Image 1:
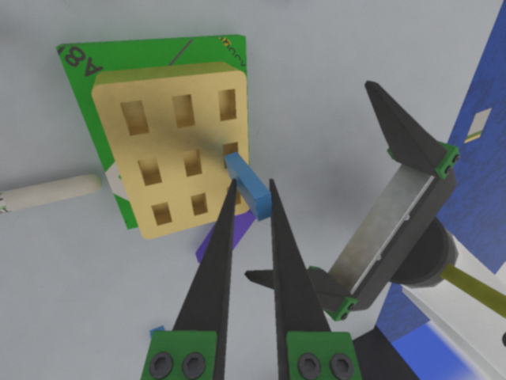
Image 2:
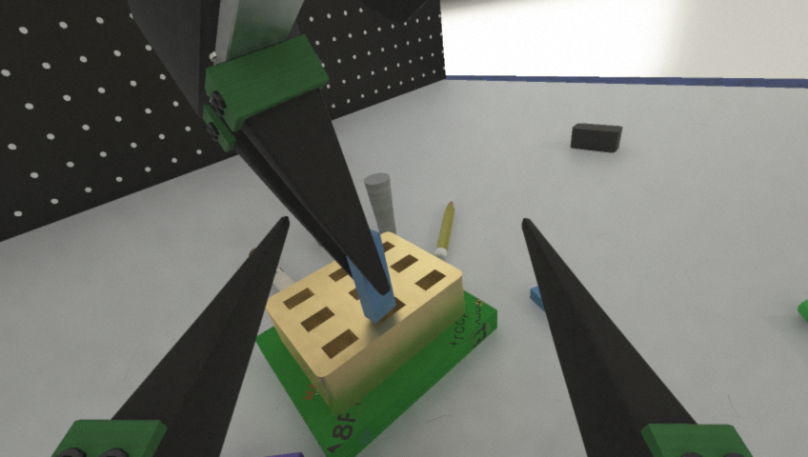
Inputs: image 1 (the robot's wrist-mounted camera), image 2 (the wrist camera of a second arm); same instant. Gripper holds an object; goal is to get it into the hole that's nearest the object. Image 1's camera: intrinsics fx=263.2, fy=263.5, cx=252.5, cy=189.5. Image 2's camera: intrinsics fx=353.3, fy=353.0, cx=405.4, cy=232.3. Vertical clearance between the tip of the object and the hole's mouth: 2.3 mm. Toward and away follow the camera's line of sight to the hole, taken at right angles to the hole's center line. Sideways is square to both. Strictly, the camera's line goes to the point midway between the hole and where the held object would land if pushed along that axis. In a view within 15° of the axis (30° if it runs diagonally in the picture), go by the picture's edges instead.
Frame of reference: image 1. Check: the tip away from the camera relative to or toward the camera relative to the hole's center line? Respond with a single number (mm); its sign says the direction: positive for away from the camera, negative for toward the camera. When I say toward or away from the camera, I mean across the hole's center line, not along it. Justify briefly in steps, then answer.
Image 1: tip at (233, 164), hole at (231, 155)
Image 2: tip at (380, 311), hole at (388, 308)
Let g be the gap along the axis, d the offset away from image 1's camera, and s the offset to the right in image 1
s ≈ -2.3 mm
In image 1 it looks 4.9 mm out along the axis: 0.53 g + 0.85 d + 0.01 s = 4.9
In image 2 it looks 0.0 mm out along the axis: 0.72 g - 0.58 d - 0.38 s = 0.0
Solving: g = 2.3 mm, d = 4.4 mm
So: 4.4
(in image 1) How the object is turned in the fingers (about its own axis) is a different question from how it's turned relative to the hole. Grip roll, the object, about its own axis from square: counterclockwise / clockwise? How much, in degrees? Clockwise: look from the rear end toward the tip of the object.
counterclockwise, 9°
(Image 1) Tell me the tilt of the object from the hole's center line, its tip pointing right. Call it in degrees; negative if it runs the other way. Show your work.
Tip at (233, 164)
30 mm back along its center line: (252, 190)
If it were straight, that would be at (252, 190)
The difference has a component of 0.0 px left
At about 1.93 px/mm, that's 0.0 / 1.93 = 0.0 mm
Its rear end leans asin(0.0 / 30) = 0° that way
So: 0
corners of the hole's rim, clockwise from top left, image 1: (222, 144), (237, 141), (239, 165), (224, 168)
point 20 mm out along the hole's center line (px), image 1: (243, 171)
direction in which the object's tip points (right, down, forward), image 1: [-0.39, -0.53, 0.76]
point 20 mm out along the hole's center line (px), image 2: (381, 279)
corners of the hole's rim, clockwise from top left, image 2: (371, 313), (395, 296), (406, 304), (381, 322)
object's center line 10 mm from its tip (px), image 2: (376, 296)
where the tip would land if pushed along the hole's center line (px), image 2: (381, 314)
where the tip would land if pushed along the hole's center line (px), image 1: (231, 162)
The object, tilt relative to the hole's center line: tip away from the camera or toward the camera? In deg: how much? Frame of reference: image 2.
0°
